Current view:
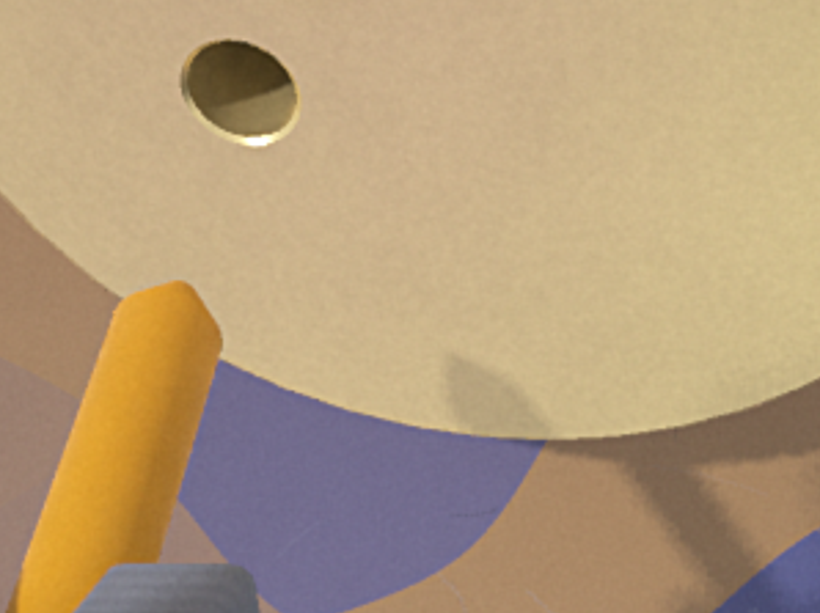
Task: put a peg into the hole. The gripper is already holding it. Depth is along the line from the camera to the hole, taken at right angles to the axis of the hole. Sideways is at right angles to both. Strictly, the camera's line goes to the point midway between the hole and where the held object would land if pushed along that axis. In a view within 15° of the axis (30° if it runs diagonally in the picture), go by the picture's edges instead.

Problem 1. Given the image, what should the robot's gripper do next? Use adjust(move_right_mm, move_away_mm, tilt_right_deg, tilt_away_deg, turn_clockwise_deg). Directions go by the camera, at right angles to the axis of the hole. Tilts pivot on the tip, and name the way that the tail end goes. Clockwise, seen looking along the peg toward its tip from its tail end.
adjust(-0.3, -0.1, 0, 0, 0)
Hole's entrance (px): [241, 93]
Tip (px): [181, 292]
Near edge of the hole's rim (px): [255, 49]
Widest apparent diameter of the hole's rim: 116 px
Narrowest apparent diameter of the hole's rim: 89 px
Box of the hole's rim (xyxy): [186, 44, 295, 140]
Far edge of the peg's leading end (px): [177, 303]
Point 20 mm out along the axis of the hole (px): [178, 282]
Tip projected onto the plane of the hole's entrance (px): [245, 96]
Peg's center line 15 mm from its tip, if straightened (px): [123, 468]
